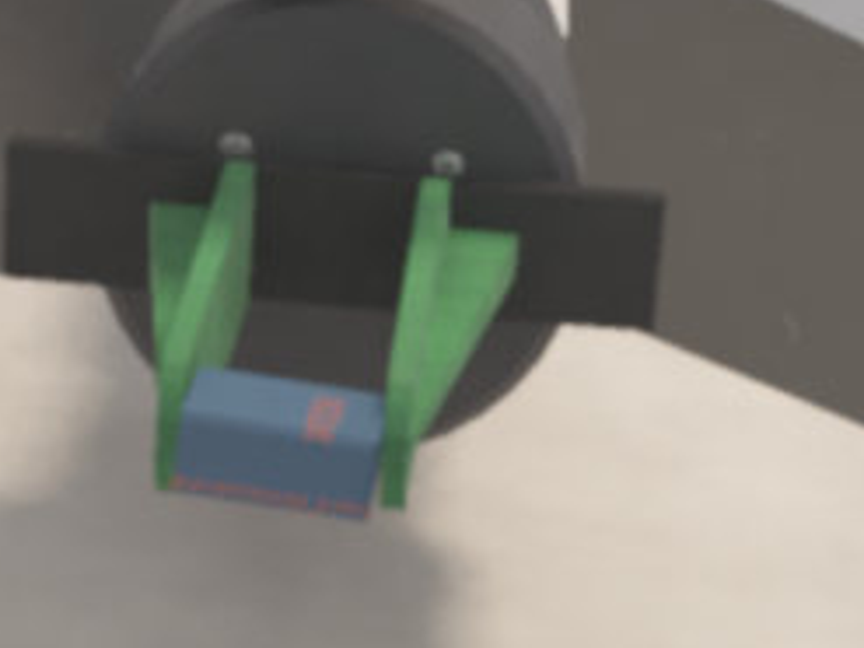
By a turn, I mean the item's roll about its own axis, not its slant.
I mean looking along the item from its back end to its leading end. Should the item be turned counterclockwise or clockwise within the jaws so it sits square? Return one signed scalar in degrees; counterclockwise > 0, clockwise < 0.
-4.2
